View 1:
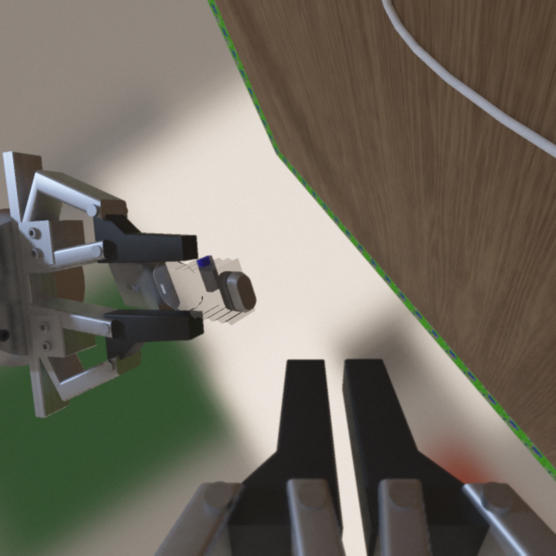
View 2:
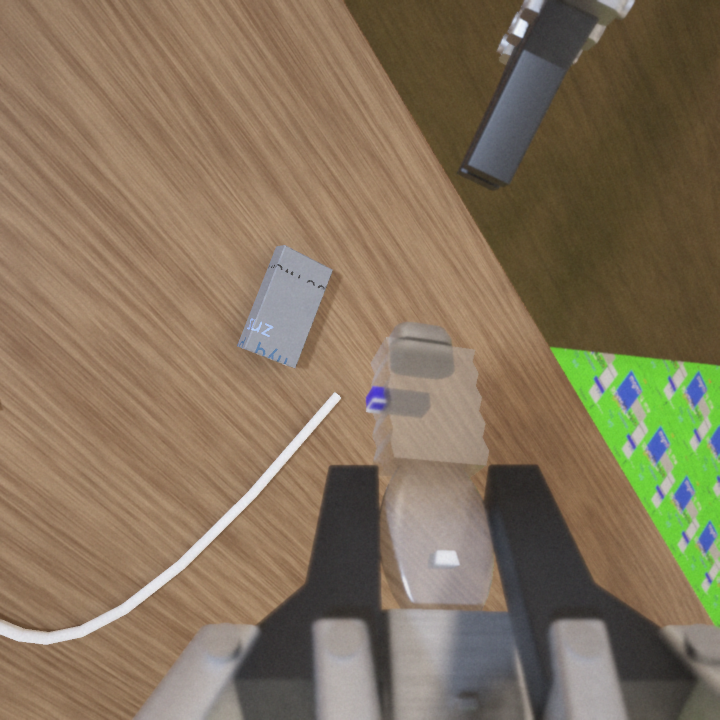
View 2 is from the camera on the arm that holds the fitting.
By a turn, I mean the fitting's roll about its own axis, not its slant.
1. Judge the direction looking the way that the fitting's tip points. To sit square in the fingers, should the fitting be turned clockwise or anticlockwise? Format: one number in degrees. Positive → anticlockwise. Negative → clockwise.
+17

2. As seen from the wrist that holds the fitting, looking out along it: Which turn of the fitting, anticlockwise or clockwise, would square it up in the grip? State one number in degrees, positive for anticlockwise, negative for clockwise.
+17

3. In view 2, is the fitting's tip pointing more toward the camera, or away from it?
Away
